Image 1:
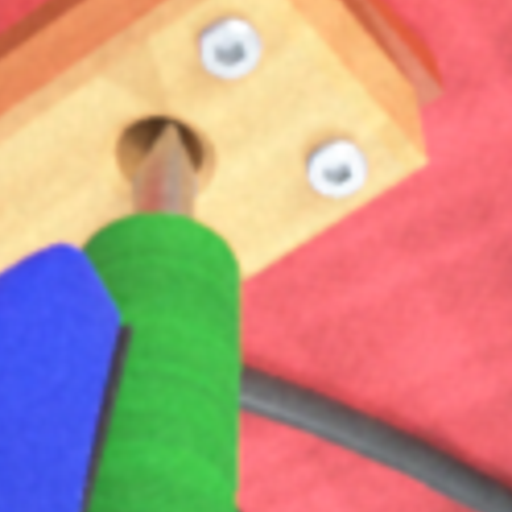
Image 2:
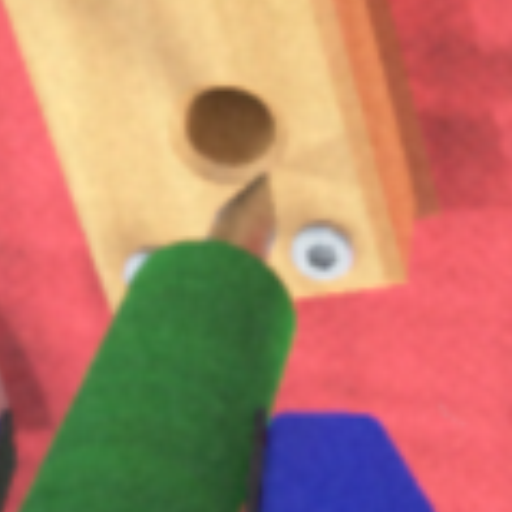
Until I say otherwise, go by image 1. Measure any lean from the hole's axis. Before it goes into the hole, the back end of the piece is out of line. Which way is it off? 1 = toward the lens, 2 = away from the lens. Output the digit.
2
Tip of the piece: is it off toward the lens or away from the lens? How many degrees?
Toward the lens, 4°
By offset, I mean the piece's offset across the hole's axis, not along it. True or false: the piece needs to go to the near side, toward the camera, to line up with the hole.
False
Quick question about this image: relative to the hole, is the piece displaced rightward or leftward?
It's displaced rightward.
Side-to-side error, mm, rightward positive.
0.7 mm
